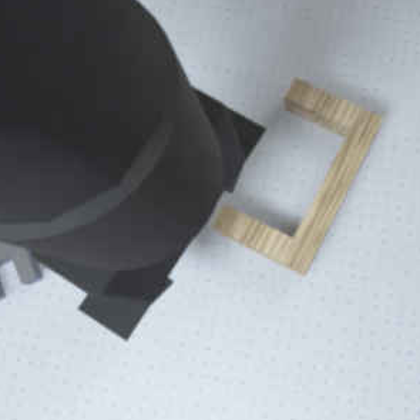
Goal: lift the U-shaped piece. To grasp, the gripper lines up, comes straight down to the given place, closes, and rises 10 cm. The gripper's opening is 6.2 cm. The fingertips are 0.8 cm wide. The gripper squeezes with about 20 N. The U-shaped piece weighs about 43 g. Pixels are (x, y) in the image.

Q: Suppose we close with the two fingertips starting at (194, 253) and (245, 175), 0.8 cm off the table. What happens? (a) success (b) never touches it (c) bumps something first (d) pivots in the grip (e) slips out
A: a
